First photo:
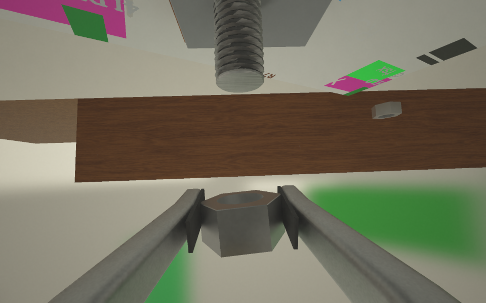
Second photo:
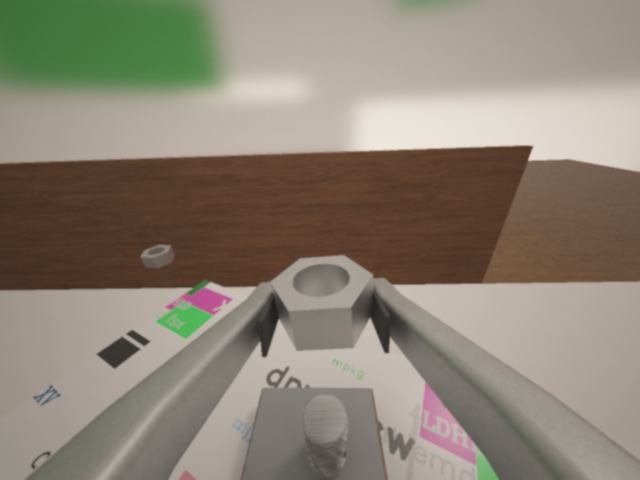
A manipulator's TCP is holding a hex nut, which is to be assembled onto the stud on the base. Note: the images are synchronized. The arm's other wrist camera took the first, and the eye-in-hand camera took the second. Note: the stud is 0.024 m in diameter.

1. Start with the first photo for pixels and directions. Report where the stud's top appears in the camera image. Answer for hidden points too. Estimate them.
(240, 83)
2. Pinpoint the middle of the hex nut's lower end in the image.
(240, 198)
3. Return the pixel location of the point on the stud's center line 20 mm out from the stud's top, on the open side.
(241, 124)
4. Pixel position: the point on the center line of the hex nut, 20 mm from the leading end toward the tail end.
(243, 235)
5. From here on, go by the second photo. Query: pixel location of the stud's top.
(324, 416)
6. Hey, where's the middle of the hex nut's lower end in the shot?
(325, 315)
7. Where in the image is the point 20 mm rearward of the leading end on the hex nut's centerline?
(321, 279)
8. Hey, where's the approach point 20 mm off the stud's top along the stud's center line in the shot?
(323, 394)
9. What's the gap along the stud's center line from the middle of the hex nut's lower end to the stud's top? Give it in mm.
55.9 mm
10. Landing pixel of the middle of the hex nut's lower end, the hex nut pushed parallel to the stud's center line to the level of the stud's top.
(327, 384)
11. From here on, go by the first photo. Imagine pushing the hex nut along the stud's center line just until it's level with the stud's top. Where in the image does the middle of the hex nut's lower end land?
(236, 96)
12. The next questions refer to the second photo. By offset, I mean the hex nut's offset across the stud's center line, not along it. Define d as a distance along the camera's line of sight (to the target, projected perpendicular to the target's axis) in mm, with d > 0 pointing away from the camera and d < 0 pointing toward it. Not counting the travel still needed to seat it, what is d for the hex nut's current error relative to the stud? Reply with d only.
15.9
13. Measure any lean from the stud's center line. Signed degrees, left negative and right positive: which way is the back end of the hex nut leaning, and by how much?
-4°
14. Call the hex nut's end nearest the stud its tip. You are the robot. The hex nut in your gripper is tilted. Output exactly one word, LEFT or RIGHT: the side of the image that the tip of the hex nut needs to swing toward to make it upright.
LEFT
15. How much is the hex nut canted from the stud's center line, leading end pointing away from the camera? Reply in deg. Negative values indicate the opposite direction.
-4
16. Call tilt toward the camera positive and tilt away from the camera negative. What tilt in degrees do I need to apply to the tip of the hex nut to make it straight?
-4°
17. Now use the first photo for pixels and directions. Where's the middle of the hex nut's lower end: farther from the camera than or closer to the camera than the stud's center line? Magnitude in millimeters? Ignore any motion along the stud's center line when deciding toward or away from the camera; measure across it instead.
Farther, 15.9 mm
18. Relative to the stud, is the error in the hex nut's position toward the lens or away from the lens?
Away from the lens
